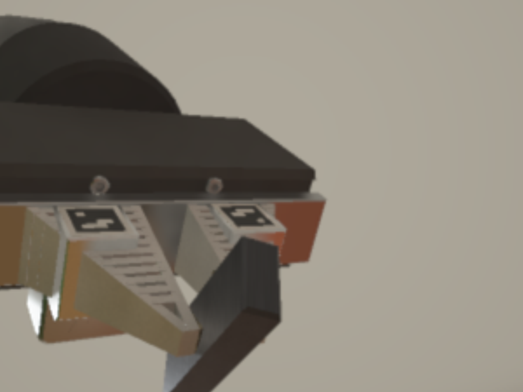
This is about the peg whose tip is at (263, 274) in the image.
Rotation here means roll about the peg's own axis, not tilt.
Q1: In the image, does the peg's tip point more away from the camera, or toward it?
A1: Toward

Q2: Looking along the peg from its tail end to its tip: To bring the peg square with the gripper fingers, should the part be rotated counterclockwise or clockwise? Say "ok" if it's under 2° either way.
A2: Clockwise

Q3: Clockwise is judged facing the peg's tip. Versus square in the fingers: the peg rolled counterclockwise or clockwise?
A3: Clockwise

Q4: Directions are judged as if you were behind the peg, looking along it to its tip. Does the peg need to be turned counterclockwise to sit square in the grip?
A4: No

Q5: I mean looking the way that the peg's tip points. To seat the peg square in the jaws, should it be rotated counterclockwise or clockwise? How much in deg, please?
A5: Clockwise, 19.9°
